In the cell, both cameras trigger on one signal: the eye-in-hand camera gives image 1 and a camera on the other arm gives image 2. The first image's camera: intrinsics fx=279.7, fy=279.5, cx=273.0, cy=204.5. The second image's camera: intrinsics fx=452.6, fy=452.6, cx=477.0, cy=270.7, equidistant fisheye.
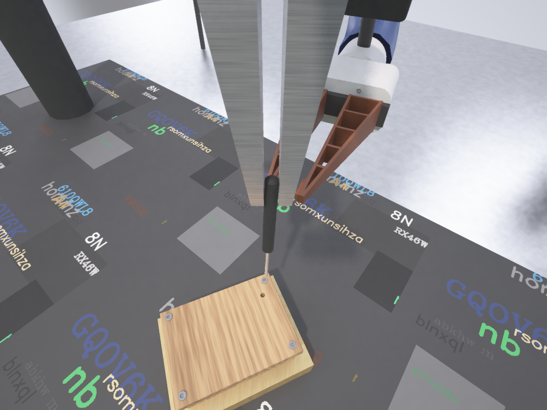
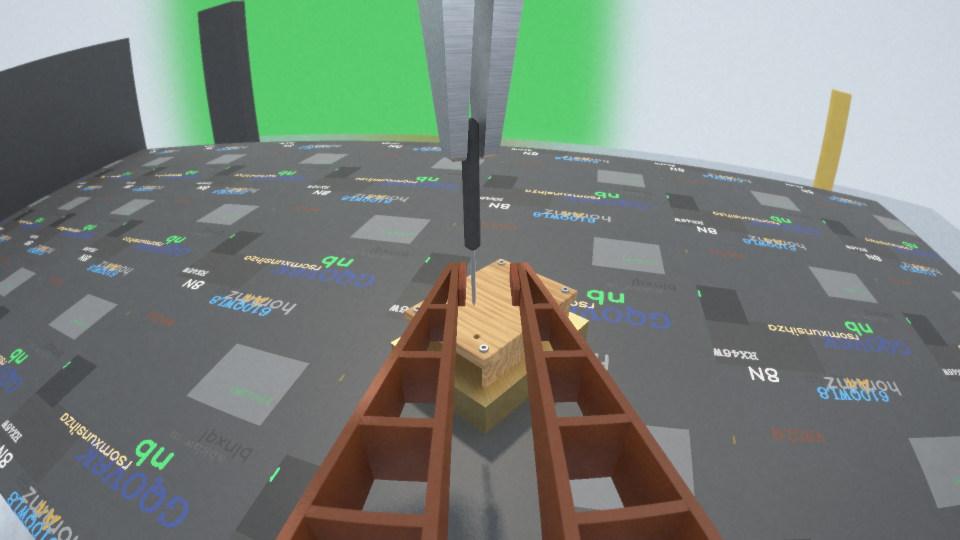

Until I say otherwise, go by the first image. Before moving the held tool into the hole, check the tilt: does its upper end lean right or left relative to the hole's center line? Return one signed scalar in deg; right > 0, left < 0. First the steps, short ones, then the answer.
Tip at (265, 277)
50 mm back along its center line: (268, 231)
If it were straight, that would be at (265, 236)
The difference has a component of 3.6 px right
At about 1.8 px/mm, that's 3.6 / 1.8 = 2.0 mm
Its upper end leans asin(2.0 / 50) = 2° that way, so its tip points left
Answer: +2

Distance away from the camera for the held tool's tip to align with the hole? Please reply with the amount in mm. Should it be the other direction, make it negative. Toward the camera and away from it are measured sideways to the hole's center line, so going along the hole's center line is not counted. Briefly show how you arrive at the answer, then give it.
The first image: tip at (265, 277), hole at (262, 294)
The second image: tip at (474, 306), hole at (476, 336)
Let g be the gap along the axis, d the offset away from the first image's camera, and s the offset to the right in the first image
s ≈ 2.6 mm
In the first image it looks 10.9 mm out along the axis: 0.4 g + 0.92 d - 0.01 s = 10.9
In the second image it looks 14.3 mm out along the axis: 0.78 g - 0.56 d - 0.27 s = 14.3
Solving: g = 21.2 mm, d = 2.7 mm
Answer: -2.7

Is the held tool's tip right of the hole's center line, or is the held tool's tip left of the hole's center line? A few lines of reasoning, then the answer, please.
Tip at (265, 277), hole at (262, 294)
Gap along the axis ≈ 21.1 mm
Pushed straight in, it lands at (266, 291)
Its miss has a component of 3.6 px right
Scale that way ≈ 1.35 px/mm
Offset = 3.6 / 1.35 = 2.7 mm
Answer: Right

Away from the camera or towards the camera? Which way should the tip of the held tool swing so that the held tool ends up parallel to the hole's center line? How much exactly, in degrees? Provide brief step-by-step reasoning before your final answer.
Tip at (265, 277)
50 mm back along its center line: (268, 231)
If it were straight, that would be at (265, 236)
The difference has a component of 4.6 px away from the camera
At about 1.47 px/mm, that's 4.6 / 1.47 = 3.1 mm
Its upper end leans asin(3.1 / 50) = 4° that way, so its tip points towards the camera
Answer: Away, 4°
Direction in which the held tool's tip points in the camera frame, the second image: [0.02, 0.83, 0.56]
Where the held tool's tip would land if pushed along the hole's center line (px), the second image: (474, 341)

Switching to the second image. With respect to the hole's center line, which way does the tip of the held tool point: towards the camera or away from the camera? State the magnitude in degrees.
Away, 4°

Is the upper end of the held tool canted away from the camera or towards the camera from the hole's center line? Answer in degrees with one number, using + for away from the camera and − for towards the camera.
-4
